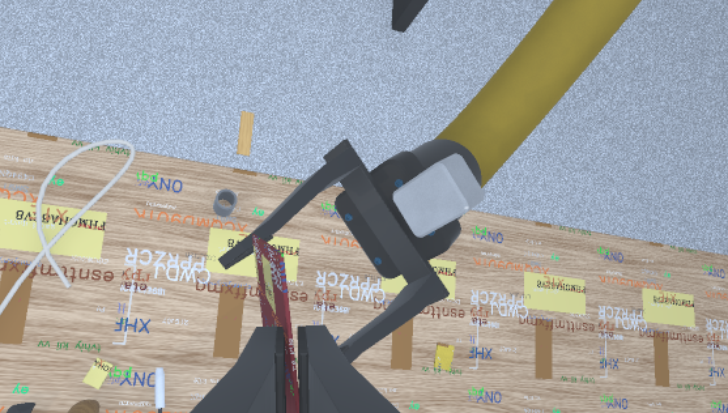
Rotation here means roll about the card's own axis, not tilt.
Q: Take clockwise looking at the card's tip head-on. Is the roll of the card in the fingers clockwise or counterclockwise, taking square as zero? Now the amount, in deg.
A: Clockwise, 5 degrees

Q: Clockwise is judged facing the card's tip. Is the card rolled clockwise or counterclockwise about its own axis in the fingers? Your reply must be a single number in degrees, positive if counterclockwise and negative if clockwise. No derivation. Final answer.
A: -5

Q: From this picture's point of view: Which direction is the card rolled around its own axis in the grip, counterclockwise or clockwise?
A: Counterclockwise
